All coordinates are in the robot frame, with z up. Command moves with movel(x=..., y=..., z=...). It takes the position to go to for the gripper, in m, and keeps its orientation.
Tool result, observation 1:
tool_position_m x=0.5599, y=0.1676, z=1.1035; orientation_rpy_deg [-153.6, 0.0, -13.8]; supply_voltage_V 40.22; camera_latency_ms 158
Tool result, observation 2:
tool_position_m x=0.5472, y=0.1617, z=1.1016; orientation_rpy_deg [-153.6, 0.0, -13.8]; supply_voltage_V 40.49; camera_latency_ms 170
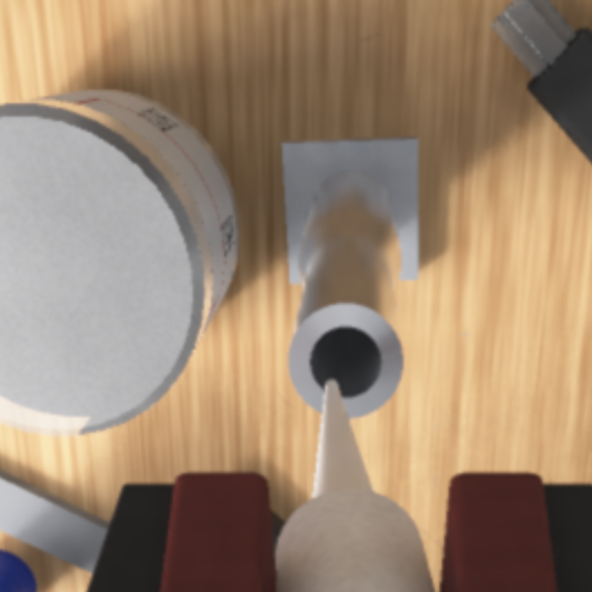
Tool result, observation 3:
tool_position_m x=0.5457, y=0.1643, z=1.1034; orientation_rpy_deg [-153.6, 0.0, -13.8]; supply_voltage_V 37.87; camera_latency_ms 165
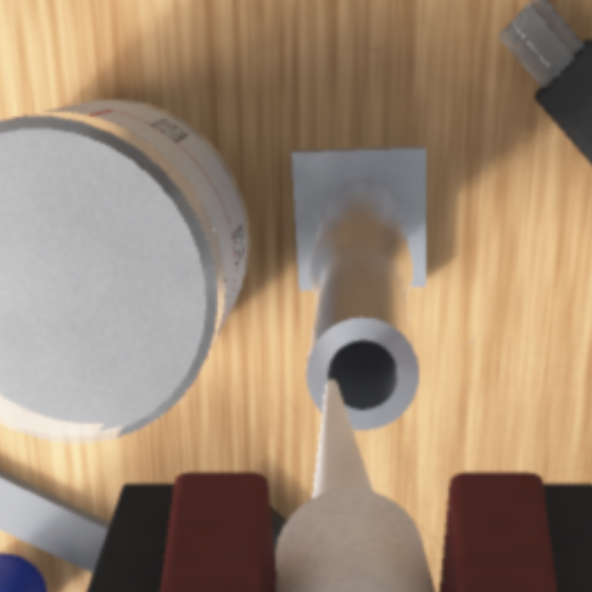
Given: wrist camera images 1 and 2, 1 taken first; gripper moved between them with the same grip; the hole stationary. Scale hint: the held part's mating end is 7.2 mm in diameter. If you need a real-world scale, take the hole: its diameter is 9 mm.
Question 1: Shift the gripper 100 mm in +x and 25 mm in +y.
movel(x=0.6457, y=0.1893, z=1.1034)
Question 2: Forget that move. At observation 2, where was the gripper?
x=0.5472, y=0.1617, z=1.1016
